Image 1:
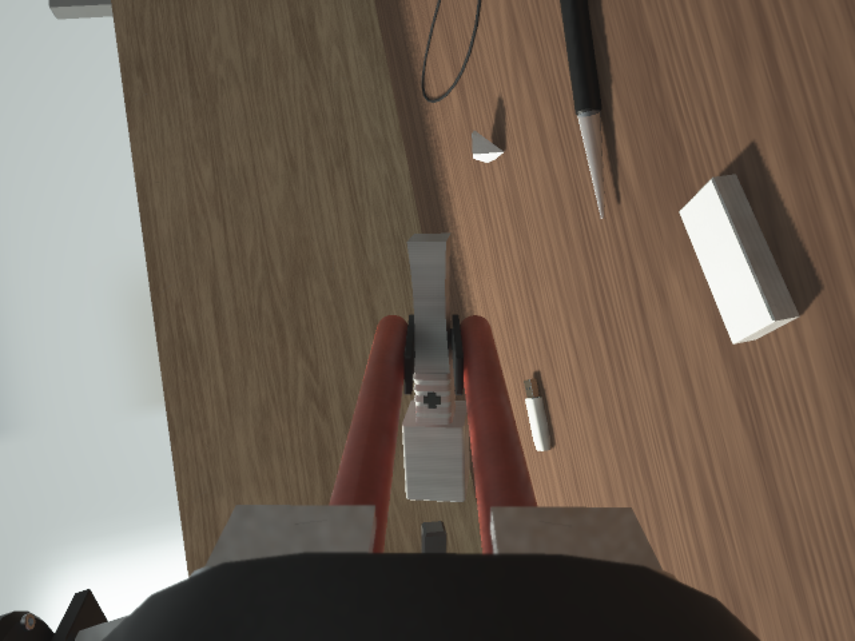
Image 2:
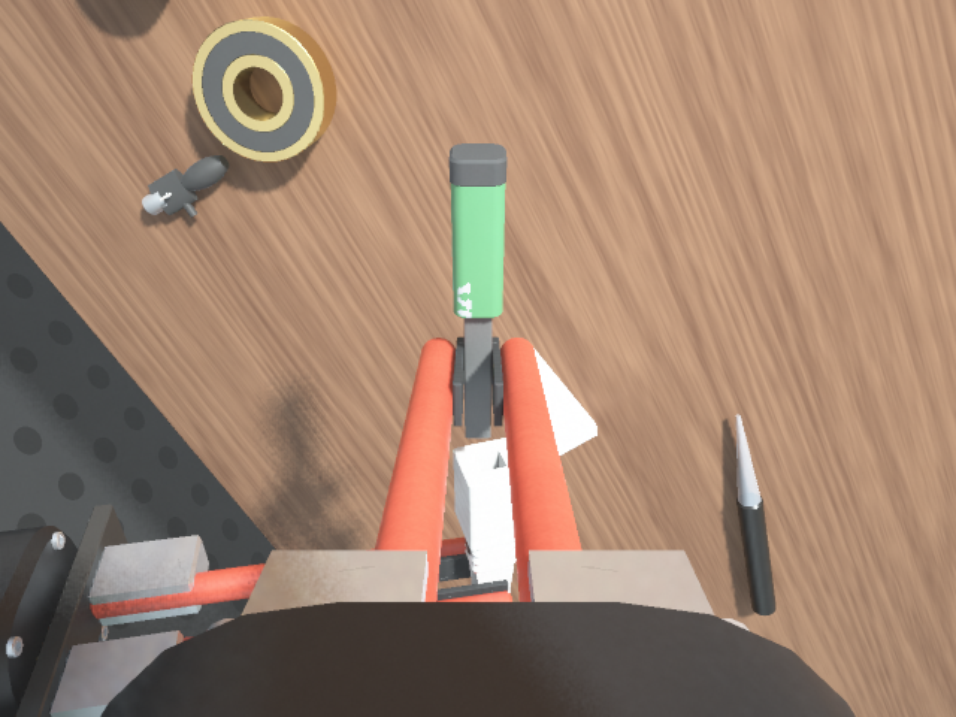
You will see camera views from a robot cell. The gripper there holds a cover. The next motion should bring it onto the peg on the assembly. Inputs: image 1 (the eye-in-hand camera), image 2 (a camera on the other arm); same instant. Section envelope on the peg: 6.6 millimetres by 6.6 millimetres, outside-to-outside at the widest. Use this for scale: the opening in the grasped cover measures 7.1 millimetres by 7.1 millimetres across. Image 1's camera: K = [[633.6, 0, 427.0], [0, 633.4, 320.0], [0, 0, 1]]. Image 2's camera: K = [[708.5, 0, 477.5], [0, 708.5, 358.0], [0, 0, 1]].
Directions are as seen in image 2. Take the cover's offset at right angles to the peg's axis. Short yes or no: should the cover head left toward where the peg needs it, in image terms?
Yes
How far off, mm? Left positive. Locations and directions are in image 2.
-3.4 mm
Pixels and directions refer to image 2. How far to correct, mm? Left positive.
3.4 mm
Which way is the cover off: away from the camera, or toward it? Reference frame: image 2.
away
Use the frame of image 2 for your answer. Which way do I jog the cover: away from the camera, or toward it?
toward
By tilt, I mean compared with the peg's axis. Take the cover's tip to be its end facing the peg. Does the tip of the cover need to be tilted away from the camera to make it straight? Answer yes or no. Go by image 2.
no
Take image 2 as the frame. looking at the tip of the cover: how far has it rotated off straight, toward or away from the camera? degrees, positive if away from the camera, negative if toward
+2.2°
